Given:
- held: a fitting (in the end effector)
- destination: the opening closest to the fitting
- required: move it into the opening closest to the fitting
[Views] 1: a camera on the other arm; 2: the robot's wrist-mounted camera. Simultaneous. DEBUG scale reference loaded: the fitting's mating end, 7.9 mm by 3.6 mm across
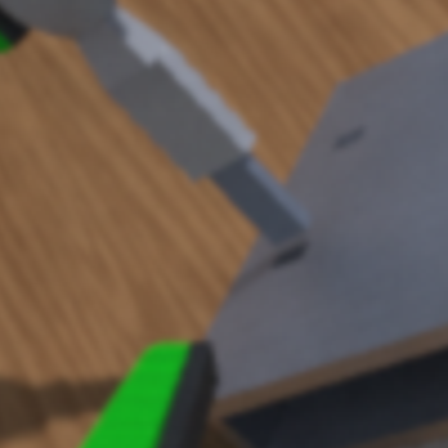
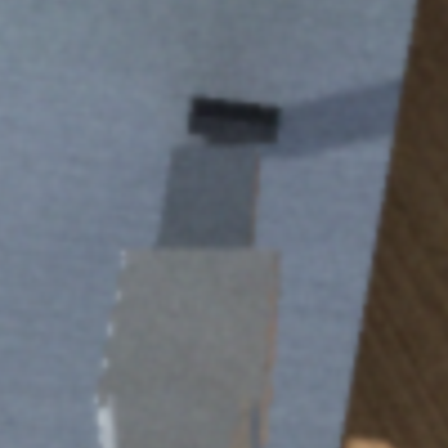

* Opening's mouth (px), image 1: (290, 256)
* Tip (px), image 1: (293, 232)
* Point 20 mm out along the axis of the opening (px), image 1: (209, 179)
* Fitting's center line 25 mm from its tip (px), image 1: (195, 129)
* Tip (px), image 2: (216, 161)
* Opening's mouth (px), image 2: (234, 120)
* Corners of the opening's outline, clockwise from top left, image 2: (191, 95), (281, 106), (276, 145), (186, 133)
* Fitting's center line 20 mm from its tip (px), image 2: (199, 286)
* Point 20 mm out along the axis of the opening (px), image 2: (222, 231)
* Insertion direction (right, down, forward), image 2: [-0.02, -0.55, 0.84]
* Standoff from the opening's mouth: 2.2 mm
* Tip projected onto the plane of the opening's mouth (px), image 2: (217, 150)
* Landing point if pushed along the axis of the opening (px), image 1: (301, 240)
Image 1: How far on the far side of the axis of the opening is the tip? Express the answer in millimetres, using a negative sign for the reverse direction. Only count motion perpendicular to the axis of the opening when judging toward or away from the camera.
+1.3
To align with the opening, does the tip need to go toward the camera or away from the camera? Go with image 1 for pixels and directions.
Toward
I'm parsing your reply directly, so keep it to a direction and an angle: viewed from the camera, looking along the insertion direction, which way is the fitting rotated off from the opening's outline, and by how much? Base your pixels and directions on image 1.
counterclockwise 8.9°
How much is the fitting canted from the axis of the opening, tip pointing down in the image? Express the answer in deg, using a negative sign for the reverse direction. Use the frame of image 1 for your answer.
+2.7
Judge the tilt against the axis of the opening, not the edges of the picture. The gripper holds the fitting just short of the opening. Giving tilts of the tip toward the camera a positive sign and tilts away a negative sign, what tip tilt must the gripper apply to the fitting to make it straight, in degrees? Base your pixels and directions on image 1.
-1.6°
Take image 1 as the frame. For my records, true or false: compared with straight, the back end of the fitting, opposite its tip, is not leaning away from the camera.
False
